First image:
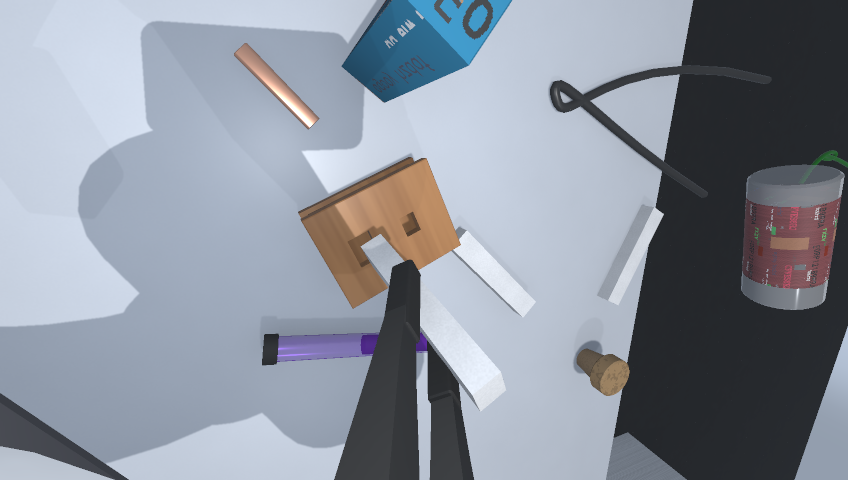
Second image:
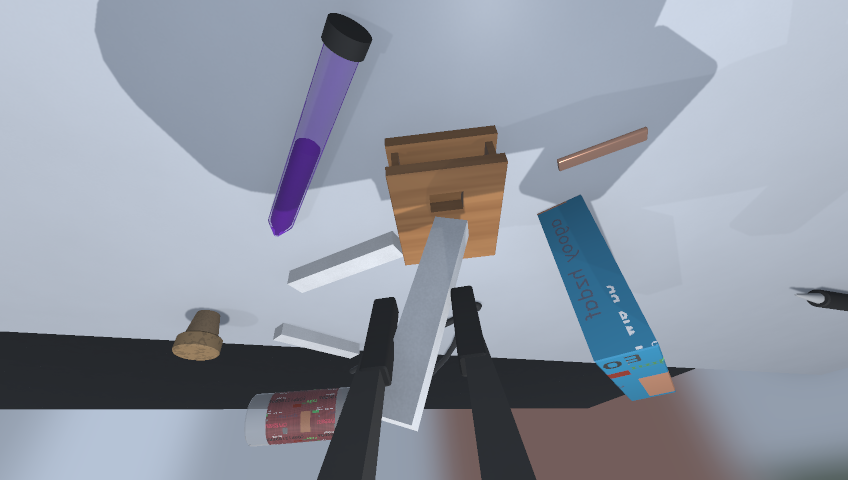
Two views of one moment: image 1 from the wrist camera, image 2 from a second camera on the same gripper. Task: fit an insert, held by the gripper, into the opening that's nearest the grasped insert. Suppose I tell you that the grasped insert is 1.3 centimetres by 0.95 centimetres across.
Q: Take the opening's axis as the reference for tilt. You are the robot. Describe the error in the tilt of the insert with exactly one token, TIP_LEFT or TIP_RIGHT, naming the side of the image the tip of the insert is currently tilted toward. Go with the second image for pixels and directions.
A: TIP_RIGHT
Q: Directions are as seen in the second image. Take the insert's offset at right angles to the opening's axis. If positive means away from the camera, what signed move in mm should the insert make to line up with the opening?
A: -3.1 mm
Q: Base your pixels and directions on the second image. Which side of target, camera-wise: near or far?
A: Far.
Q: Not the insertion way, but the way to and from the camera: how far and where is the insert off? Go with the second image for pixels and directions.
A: 3.1 mm too far from the camera
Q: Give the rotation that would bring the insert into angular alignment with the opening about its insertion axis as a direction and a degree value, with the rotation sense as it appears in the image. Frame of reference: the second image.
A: clockwise 4 deg
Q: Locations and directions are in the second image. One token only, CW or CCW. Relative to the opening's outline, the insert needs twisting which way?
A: CW
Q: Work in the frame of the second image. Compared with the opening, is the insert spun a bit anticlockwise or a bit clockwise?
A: anticlockwise
